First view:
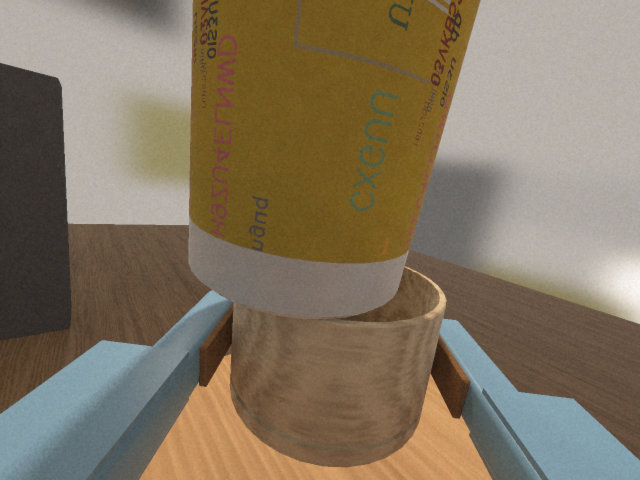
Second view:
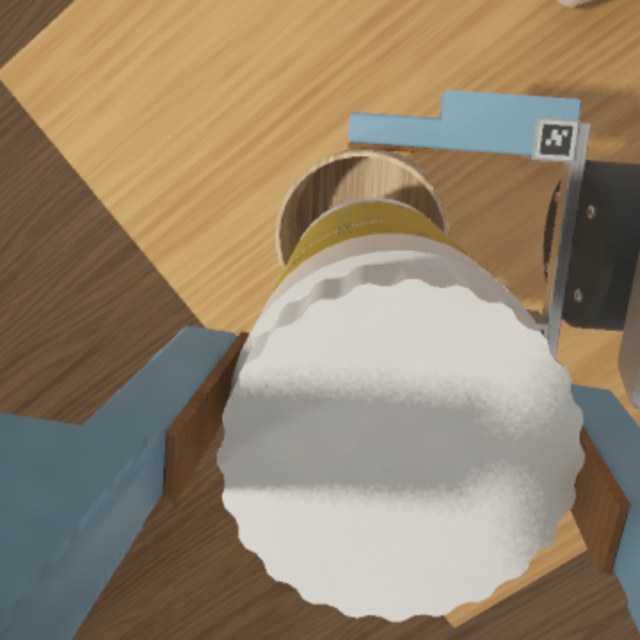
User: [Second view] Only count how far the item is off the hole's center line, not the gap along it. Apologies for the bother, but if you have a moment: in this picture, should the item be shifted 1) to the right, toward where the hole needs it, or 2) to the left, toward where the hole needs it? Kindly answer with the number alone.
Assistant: 2
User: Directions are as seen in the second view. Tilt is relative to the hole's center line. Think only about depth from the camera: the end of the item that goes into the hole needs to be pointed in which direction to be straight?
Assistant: Toward the camera
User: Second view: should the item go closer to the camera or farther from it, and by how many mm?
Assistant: closer to the camera, 13 mm
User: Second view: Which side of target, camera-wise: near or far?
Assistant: Far.
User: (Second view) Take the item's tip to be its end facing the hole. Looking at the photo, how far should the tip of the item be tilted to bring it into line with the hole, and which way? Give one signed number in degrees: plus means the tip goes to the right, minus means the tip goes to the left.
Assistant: 5°
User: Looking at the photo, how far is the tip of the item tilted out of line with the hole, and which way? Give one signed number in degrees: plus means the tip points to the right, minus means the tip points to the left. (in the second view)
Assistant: -5°
